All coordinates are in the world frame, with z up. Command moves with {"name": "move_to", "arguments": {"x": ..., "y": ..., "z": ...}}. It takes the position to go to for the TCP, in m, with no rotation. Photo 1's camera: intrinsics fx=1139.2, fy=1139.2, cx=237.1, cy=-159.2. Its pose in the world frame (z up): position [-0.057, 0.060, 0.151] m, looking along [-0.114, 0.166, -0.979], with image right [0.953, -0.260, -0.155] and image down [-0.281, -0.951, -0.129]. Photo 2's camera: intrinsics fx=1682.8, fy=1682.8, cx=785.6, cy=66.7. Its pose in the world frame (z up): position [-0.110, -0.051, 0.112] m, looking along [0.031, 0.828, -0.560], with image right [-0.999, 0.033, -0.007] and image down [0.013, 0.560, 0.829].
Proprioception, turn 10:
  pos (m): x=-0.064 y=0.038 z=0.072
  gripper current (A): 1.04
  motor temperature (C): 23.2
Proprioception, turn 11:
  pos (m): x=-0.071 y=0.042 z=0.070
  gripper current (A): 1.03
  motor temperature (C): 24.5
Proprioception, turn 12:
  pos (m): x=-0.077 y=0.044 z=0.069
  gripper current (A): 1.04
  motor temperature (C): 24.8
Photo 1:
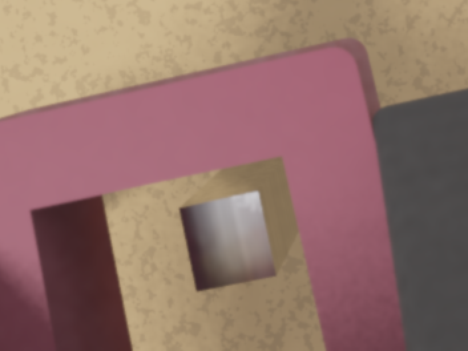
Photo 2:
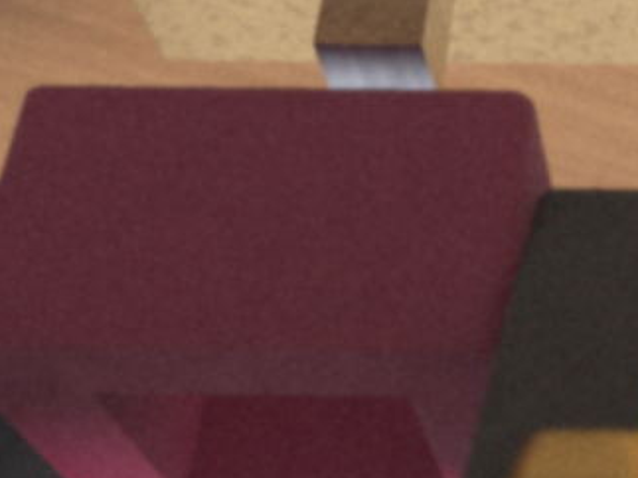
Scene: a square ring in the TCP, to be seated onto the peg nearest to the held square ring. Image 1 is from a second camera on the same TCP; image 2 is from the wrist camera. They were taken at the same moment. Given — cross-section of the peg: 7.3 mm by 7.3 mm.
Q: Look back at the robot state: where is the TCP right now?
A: x=-0.077 y=0.044 z=0.069
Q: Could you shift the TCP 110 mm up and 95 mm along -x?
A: {"name": "move_to", "arguments": {"x": -0.172, "y": 0.044, "z": 0.179}}
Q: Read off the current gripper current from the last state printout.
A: 1.04 A
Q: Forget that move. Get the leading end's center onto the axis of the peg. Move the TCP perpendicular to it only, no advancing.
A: {"name": "move_to", "arguments": {"x": -0.079, "y": 0.044, "z": 0.069}}
